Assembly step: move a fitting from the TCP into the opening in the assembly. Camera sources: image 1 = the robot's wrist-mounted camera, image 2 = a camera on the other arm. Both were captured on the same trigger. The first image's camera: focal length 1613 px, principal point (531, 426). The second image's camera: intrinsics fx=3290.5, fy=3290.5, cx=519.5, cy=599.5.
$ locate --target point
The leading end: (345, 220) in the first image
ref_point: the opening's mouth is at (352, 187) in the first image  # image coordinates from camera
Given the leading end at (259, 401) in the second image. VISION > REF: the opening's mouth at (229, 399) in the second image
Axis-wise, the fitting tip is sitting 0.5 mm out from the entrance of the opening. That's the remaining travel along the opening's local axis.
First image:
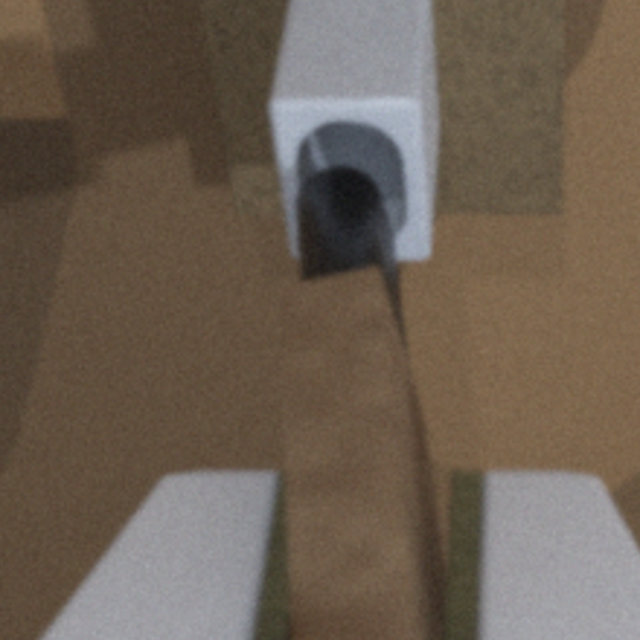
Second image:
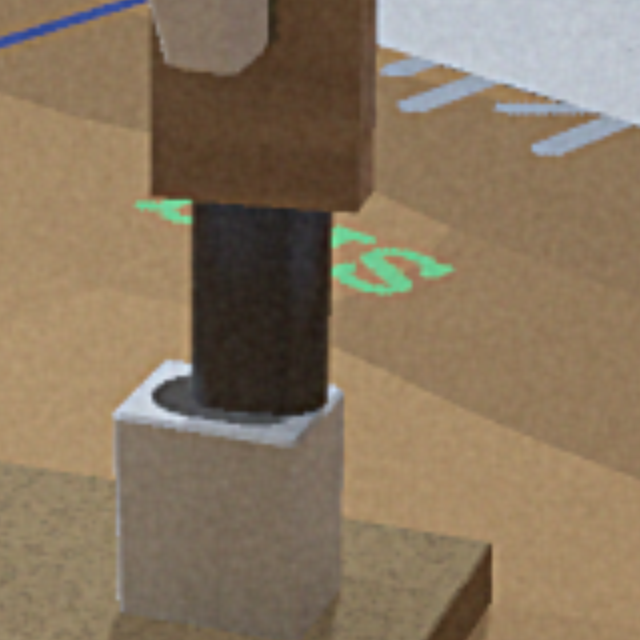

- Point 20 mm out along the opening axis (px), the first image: (327, 390)
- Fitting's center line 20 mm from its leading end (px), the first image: (361, 417)
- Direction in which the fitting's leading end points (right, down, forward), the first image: [-0.13, -0.70, 0.70]
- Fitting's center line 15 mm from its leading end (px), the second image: (262, 193)
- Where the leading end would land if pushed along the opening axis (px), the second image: (259, 408)
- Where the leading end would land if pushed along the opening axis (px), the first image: (346, 215)
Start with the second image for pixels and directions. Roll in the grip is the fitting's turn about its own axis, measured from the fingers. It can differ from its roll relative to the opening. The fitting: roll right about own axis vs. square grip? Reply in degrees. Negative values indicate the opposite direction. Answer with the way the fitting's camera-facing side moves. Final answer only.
+9
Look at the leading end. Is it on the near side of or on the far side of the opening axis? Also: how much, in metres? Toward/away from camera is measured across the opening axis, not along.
0.002 m to the near side
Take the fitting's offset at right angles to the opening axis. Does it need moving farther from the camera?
Yes.
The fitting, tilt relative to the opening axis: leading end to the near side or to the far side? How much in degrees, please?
8 degrees to the near side
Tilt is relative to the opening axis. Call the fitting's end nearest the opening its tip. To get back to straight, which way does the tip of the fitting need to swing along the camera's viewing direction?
Away from the camera
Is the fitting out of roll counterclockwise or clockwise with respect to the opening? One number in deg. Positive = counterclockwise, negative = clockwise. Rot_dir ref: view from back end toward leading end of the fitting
+9
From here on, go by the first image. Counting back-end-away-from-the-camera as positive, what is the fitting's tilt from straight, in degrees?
-3 degrees
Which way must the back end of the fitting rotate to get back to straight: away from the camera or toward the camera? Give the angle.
Away from the camera, 3°
